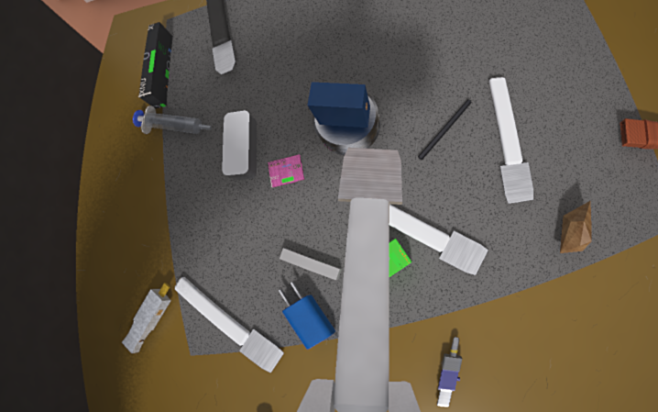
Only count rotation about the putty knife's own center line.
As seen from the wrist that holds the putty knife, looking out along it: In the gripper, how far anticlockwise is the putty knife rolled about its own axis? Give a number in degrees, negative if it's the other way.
-5
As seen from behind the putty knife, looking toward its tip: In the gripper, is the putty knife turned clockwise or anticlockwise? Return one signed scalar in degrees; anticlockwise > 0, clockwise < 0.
-5
